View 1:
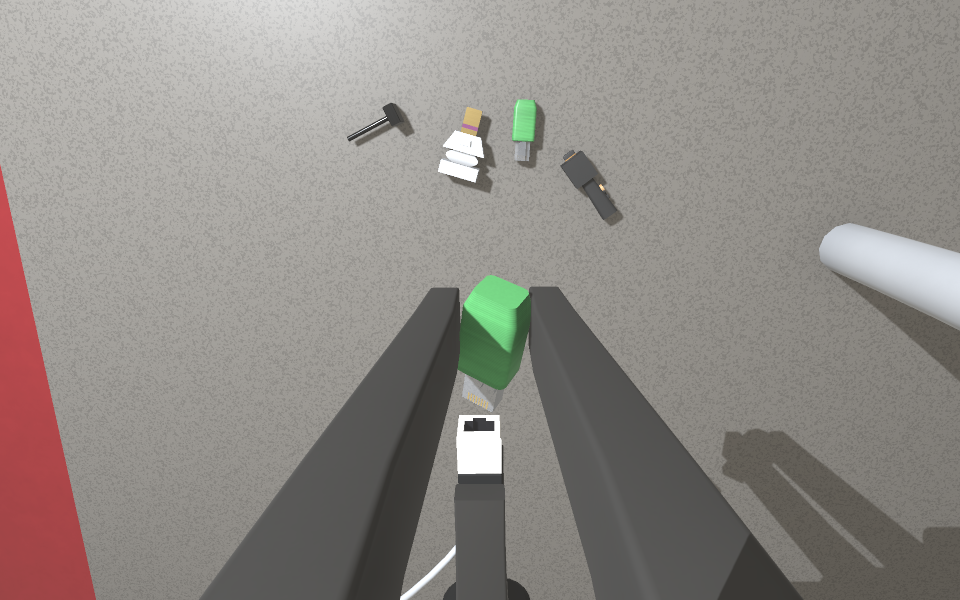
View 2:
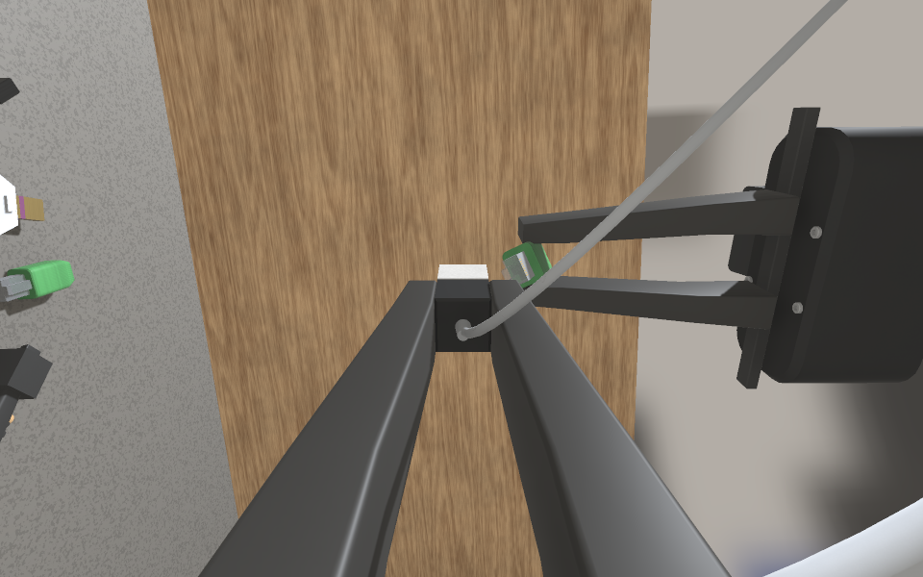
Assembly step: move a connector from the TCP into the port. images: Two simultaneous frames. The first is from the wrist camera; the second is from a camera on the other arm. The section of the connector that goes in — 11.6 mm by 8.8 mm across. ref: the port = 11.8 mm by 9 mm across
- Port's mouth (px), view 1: [479, 426]
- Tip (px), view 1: [481, 398]
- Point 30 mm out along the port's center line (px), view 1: [477, 356]
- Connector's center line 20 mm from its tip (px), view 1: [489, 356]
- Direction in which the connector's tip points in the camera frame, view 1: [-0.12, 0.77, 0.62]
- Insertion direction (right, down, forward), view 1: [0.02, 0.94, 0.34]
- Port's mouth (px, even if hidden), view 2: [463, 287]
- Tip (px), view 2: [515, 271]
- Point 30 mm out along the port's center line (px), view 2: [462, 263]
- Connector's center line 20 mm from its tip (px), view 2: [524, 264]
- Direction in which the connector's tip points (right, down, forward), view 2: [-0.32, 0.18, -0.93]
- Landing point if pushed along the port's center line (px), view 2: [522, 291]
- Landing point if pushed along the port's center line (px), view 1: [483, 461]

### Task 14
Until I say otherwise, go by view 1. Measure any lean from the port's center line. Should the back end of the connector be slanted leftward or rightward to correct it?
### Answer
It should be slanted leftward.

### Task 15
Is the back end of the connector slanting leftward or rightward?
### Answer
It slants rightward.

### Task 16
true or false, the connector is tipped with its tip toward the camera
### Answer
false

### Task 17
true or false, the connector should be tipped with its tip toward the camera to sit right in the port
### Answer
true

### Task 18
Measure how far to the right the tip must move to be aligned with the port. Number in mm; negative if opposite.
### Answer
-1.1

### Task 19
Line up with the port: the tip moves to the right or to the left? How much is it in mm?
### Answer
1.1 mm left

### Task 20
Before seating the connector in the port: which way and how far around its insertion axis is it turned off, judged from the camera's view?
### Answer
clockwise 27.5°

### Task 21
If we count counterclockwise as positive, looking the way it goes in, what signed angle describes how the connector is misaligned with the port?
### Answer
-27.5°

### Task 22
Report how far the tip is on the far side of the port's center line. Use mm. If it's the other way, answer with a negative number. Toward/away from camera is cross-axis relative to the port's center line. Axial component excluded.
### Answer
-21.1
